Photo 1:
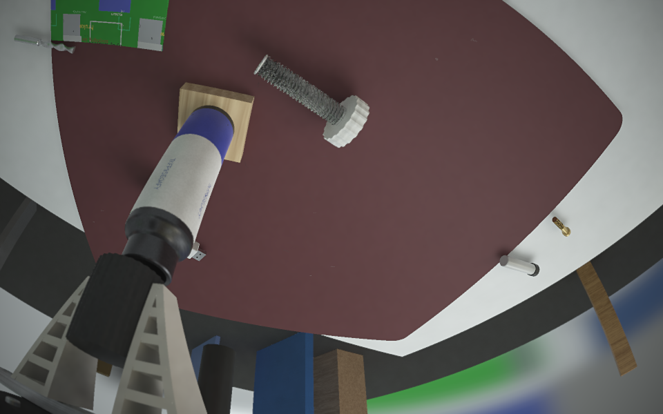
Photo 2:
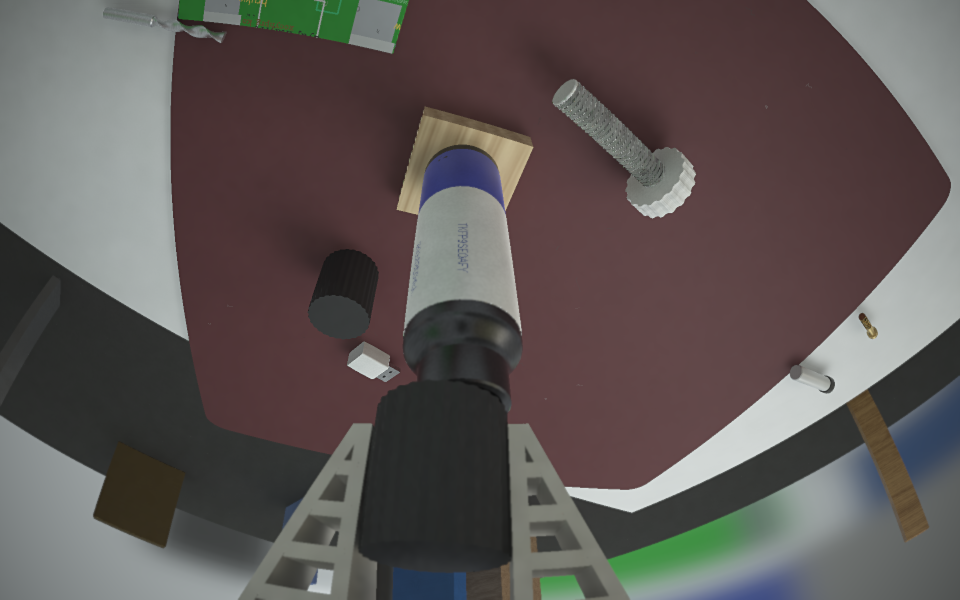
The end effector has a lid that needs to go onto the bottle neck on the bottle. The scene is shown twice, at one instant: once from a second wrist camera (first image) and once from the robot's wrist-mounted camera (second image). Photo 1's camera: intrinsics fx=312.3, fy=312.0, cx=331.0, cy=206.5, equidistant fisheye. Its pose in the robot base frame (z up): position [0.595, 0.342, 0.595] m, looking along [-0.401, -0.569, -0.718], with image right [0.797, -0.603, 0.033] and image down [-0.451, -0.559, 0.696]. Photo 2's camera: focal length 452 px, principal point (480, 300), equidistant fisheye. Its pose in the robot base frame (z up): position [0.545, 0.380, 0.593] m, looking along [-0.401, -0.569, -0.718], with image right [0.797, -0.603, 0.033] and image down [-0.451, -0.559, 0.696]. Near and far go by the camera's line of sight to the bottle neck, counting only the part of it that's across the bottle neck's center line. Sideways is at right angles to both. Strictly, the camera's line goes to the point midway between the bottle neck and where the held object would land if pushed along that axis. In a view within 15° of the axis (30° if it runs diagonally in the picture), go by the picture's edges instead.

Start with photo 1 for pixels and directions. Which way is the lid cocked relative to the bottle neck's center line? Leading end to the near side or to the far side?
Near side
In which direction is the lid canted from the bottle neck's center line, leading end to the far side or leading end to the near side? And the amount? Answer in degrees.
Near side, 1.8°
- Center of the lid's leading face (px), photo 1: (131, 276)
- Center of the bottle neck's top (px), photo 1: (144, 272)
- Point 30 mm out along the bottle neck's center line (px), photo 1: (120, 349)
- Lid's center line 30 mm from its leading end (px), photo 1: (104, 353)
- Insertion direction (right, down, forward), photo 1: [-0.03, -0.70, 0.72]
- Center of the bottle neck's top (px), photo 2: (463, 407)
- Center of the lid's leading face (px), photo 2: (442, 416)
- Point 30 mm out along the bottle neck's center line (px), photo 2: (465, 543)
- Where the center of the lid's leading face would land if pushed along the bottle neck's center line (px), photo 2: (442, 405)
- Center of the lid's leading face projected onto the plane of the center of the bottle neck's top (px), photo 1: (133, 270)
